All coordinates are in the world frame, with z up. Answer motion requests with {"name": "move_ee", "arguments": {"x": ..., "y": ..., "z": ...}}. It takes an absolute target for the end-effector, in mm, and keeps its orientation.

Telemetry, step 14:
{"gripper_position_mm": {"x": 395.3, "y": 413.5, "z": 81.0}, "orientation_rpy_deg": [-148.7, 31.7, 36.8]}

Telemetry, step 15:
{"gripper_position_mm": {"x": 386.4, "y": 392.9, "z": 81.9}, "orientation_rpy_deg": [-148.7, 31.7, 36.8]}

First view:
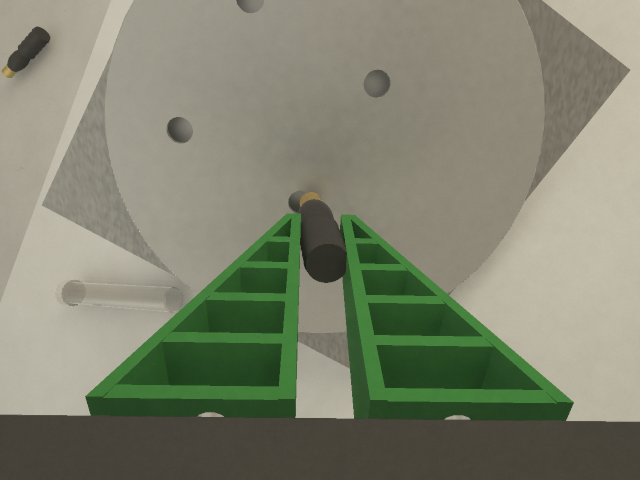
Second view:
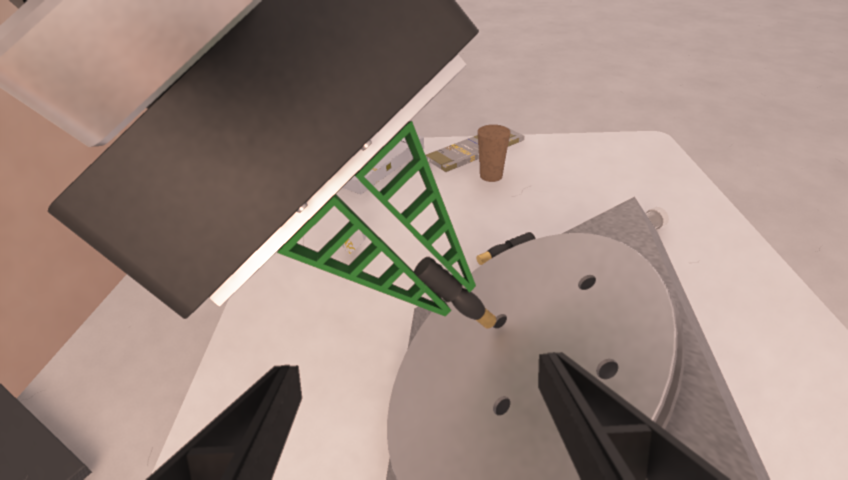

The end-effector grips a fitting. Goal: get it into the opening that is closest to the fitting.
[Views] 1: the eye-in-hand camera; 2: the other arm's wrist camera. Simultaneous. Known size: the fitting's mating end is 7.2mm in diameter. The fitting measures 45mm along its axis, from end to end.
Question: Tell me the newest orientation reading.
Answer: [-148.7, 31.7, 36.8]
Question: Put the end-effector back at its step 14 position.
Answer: {"name": "move_ee", "arguments": {"x": 395.3, "y": 413.5, "z": 81.0}}
